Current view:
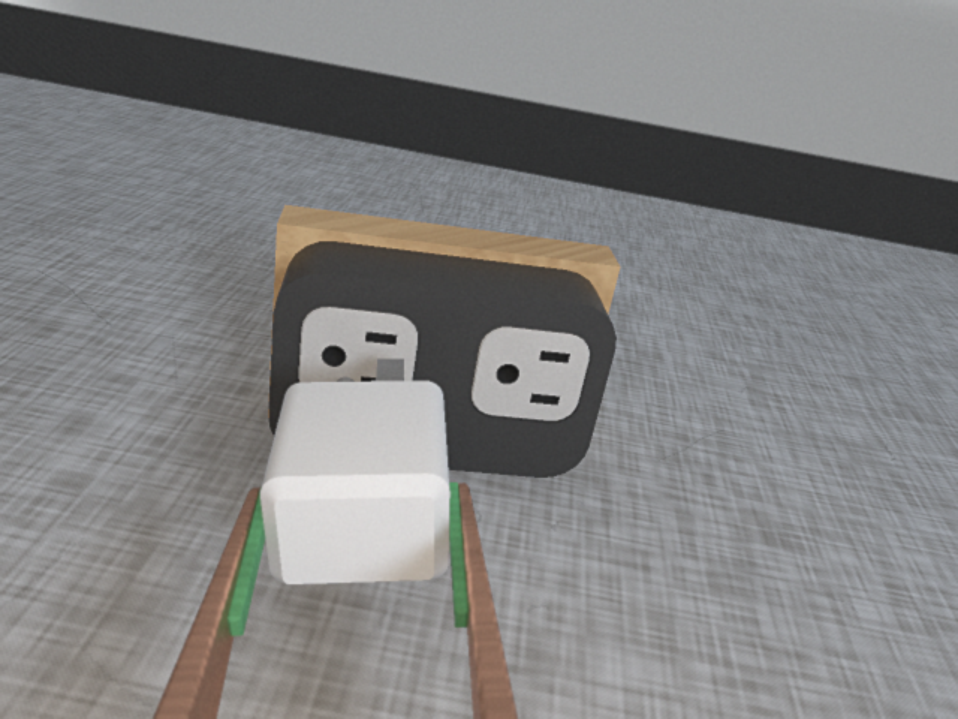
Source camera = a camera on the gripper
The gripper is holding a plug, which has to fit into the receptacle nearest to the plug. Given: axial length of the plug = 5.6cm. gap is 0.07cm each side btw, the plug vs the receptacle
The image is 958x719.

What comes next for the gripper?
Turn the plug 8° clockwise, as seen from its rear end. Move the plug 3.6 mm left and 2.3 mm closer to the camera. Then guide it straight in.
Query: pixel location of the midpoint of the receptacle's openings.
(357, 358)
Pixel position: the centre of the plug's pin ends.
(370, 383)
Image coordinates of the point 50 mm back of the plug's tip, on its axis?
(358, 519)
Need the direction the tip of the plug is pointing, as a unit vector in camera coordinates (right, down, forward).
[-0.07, -0.48, 0.87]
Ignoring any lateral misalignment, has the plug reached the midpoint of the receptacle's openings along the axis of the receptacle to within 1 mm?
No
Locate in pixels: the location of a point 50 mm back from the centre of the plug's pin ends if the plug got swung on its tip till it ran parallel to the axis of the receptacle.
(358, 519)
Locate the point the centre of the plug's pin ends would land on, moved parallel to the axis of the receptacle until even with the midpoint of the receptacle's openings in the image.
(371, 368)
